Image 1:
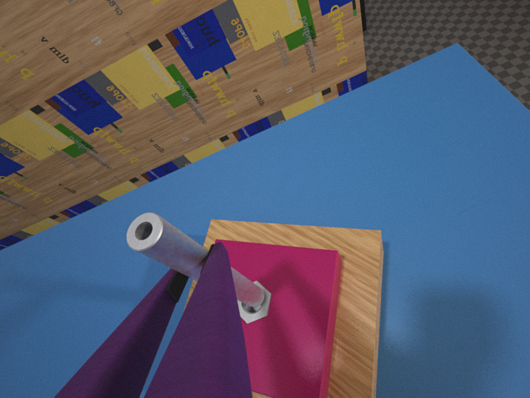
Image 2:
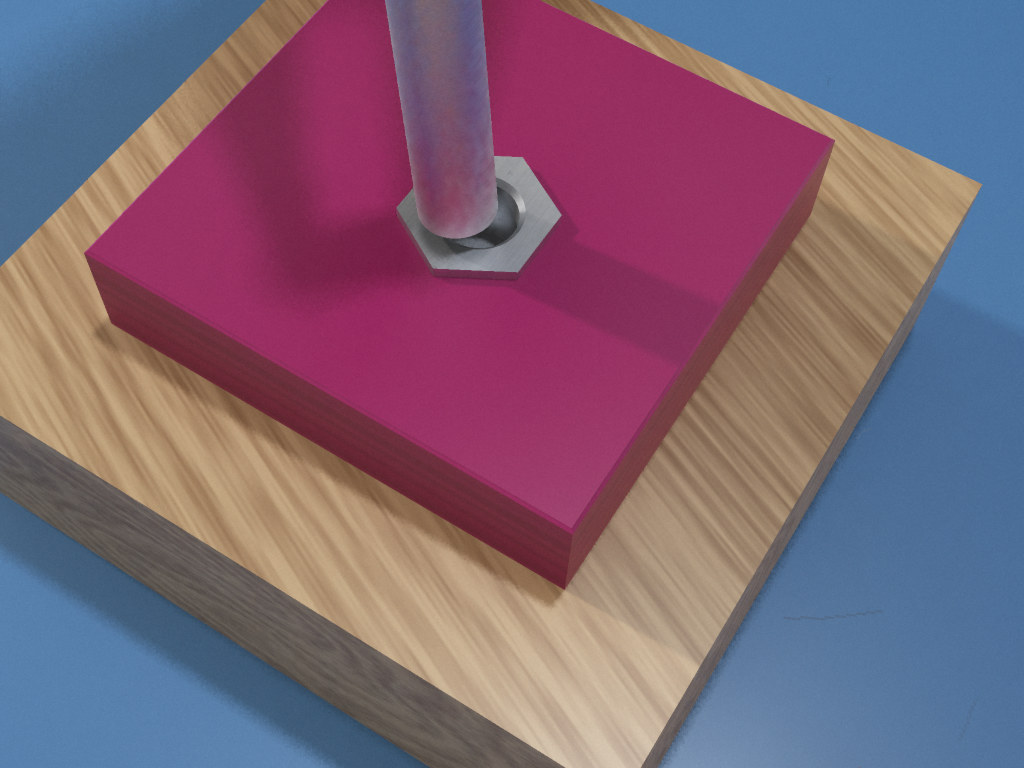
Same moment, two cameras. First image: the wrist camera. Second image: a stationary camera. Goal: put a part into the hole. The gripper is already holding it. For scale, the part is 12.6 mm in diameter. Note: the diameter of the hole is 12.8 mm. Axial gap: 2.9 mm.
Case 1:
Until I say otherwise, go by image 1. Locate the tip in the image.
[254, 296]
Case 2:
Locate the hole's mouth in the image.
[252, 301]
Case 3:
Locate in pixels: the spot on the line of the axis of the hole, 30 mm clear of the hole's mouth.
[230, 291]
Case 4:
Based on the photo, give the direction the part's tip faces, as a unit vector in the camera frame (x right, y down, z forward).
[0.27, 0.45, 0.85]
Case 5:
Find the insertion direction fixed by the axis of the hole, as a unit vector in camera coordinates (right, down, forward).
[0.35, 0.46, 0.82]
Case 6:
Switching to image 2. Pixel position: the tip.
[457, 206]
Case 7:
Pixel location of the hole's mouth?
[479, 211]
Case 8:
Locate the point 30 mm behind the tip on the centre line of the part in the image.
[441, 64]
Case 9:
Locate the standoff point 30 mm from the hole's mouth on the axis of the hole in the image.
[480, 80]
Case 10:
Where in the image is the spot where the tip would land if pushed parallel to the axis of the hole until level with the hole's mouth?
[457, 218]
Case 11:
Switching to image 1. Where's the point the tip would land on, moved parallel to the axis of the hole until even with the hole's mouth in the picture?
[256, 297]
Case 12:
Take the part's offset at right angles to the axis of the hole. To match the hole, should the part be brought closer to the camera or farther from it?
Farther
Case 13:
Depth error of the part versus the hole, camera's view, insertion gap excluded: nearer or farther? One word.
nearer
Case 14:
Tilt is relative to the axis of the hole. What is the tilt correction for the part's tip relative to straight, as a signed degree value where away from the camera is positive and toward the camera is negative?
-5°
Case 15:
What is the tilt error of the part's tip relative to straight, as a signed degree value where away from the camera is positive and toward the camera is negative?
+5°
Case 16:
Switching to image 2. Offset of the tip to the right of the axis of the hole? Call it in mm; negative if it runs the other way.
-3.3
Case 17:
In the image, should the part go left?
No
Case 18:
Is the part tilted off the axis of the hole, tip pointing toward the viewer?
Yes
